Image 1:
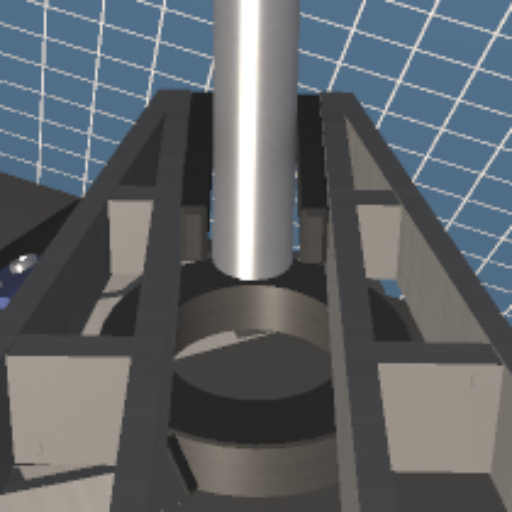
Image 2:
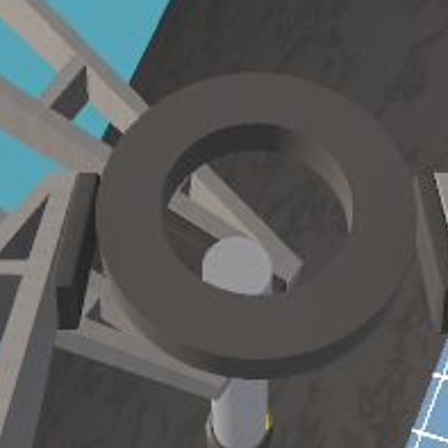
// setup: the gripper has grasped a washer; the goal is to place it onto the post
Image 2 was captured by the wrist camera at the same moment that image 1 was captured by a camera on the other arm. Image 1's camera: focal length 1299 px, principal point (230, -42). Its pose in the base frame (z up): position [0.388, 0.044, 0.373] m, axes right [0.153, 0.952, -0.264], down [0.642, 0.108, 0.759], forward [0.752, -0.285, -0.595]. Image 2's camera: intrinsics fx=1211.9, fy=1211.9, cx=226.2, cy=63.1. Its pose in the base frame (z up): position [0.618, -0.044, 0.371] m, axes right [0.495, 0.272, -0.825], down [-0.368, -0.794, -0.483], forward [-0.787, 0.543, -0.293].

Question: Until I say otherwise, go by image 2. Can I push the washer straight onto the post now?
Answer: Yes. It's lined up and straight, so slide it straight on.
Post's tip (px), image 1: (252, 257)
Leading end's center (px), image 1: (254, 338)
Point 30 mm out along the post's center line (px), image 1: (248, 504)
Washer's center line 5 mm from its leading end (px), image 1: (254, 379)
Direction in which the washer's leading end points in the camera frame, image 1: [0.00, -0.94, -0.33]
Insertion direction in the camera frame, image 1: [0.01, -0.95, -0.33]
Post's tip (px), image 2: (237, 268)
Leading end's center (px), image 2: (255, 230)
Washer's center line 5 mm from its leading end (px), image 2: (256, 208)
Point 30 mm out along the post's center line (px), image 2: (234, 128)
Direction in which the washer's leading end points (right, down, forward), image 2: [0.01, 0.57, 0.82]
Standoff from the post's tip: 10.9 mm
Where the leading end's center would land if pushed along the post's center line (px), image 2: (255, 275)
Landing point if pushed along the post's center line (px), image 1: (256, 245)
